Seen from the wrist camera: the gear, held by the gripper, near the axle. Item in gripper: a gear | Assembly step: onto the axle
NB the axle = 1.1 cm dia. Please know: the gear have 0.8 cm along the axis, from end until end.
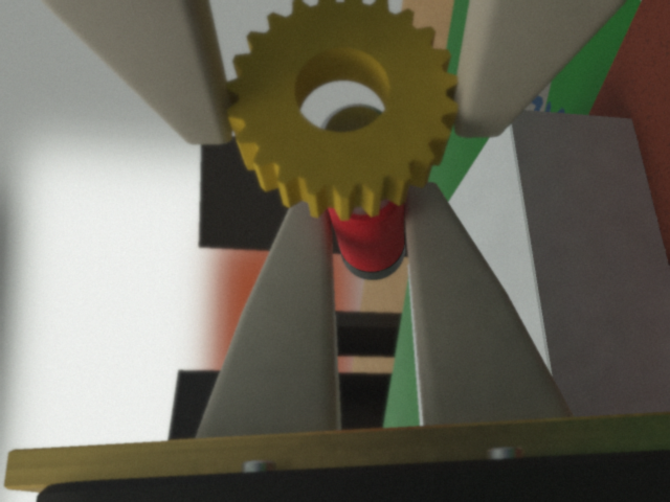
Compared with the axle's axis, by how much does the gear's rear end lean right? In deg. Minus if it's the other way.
4

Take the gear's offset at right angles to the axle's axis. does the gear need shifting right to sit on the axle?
yes

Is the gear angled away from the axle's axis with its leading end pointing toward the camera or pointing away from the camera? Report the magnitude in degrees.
1° away

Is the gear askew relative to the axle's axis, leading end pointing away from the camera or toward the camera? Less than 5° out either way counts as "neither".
neither

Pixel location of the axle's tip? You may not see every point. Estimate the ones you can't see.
[355, 134]

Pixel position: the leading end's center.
[342, 119]

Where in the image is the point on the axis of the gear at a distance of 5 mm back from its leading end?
[342, 100]

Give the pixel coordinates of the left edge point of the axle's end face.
[324, 140]

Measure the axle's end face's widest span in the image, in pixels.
64

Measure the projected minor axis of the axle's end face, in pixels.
57

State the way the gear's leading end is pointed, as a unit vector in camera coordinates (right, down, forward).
[0.02, 0.29, 0.96]

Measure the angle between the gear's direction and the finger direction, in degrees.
14

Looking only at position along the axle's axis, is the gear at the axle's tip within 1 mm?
No

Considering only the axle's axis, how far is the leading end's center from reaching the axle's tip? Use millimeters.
4.3 mm

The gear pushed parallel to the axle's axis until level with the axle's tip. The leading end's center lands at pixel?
[345, 134]
